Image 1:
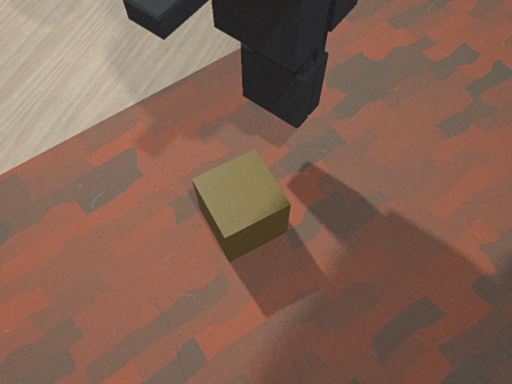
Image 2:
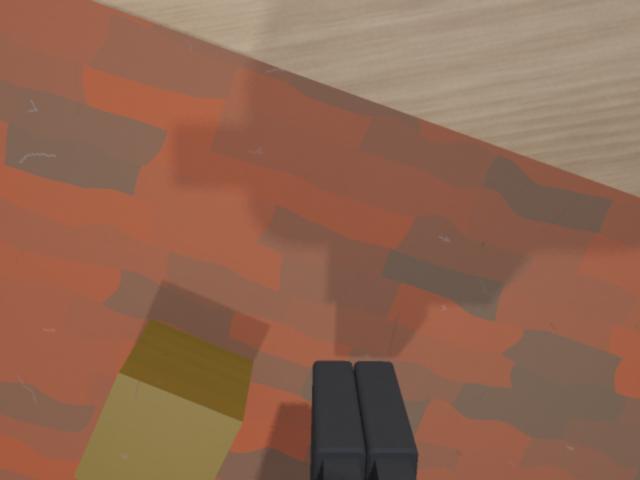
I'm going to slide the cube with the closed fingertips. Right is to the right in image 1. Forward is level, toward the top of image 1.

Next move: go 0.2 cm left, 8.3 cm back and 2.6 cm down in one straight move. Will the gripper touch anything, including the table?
Yes.
